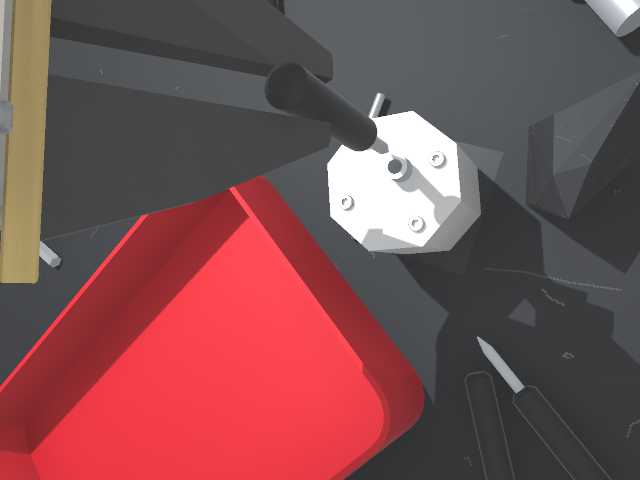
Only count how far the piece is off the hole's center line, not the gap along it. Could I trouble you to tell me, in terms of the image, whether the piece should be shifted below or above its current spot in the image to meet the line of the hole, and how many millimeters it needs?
Below, 4.9 mm
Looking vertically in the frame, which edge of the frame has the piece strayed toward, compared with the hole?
The top edge
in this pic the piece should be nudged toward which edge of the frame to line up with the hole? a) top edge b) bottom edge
b
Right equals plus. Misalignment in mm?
-1.8 mm
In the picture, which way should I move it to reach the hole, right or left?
right
